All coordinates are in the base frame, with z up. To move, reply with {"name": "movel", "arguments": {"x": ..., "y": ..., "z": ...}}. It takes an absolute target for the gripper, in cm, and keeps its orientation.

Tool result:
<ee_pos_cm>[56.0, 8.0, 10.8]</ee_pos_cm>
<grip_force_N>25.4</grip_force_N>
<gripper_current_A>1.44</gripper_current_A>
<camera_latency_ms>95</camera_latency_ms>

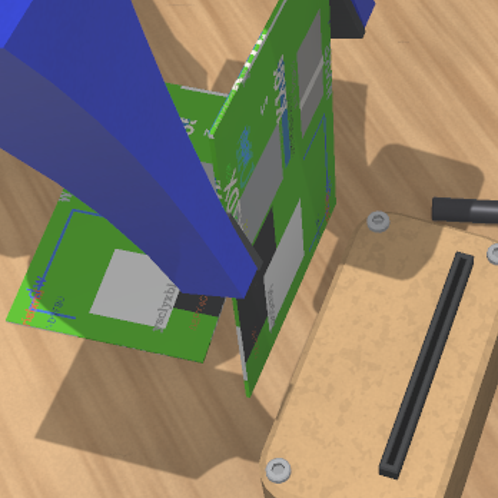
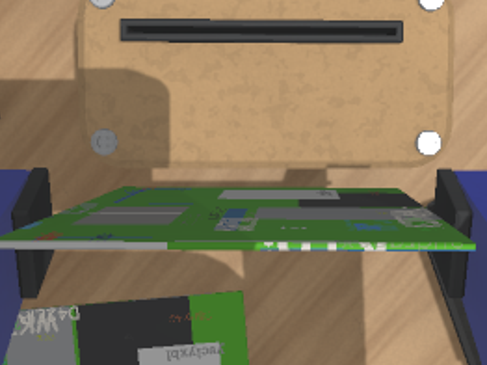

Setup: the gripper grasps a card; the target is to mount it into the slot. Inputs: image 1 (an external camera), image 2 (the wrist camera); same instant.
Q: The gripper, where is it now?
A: [56.0, 8.0, 10.8]
